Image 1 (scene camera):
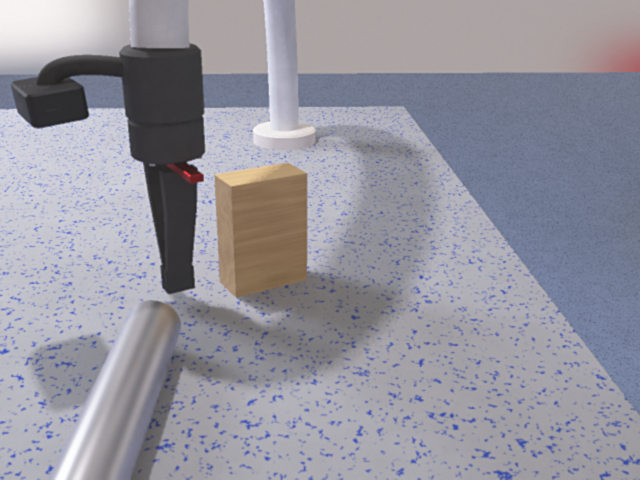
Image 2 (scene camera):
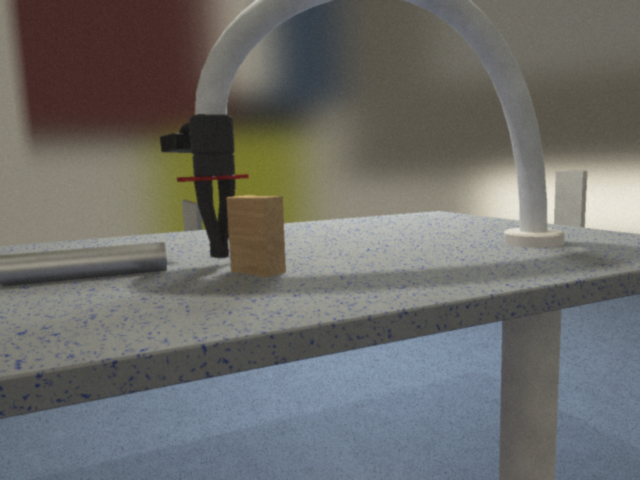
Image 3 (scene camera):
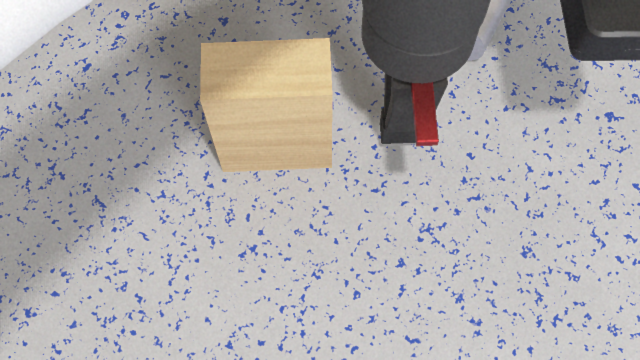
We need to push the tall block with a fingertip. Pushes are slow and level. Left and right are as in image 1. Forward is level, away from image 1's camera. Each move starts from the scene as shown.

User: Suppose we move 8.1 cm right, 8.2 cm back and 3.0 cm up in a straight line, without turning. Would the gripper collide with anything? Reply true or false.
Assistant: false

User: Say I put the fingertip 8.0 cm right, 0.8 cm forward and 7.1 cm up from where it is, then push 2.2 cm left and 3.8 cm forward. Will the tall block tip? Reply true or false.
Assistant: true

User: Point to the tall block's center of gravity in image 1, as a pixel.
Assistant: [262, 229]

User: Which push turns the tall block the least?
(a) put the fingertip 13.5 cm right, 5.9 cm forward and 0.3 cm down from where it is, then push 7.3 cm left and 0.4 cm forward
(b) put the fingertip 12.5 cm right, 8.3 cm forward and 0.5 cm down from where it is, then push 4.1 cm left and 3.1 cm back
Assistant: (b)

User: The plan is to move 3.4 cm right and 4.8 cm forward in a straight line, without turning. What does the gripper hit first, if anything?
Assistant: The tall block
